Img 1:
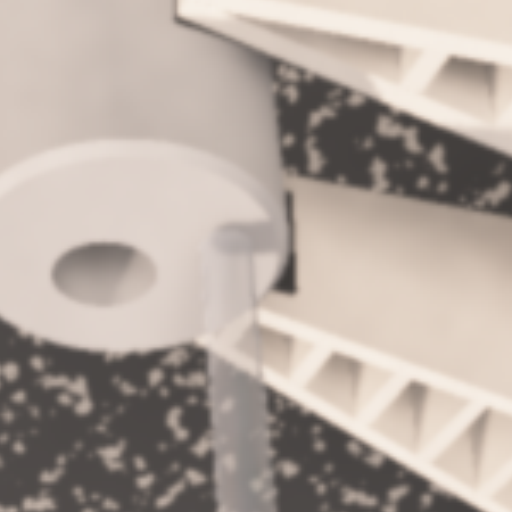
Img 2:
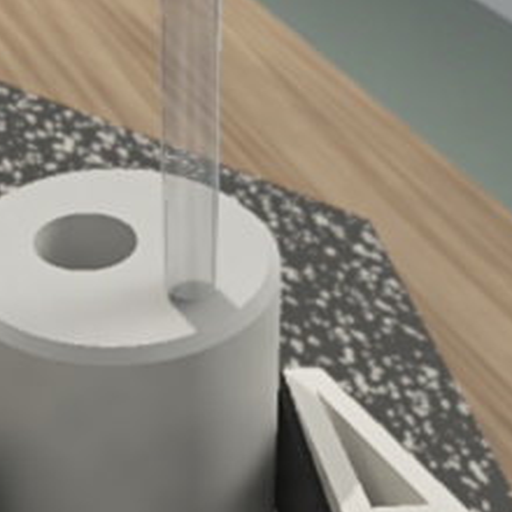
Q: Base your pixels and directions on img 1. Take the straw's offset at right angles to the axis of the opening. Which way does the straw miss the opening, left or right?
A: right

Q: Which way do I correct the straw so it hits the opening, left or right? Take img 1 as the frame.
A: left

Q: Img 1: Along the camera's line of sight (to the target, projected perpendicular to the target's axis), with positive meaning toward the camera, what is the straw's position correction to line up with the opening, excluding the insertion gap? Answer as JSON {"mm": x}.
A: {"mm": -4.7}

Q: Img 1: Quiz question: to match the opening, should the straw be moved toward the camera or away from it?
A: Away from it

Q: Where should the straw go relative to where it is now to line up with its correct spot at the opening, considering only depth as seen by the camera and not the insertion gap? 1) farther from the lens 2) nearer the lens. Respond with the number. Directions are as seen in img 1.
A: 1
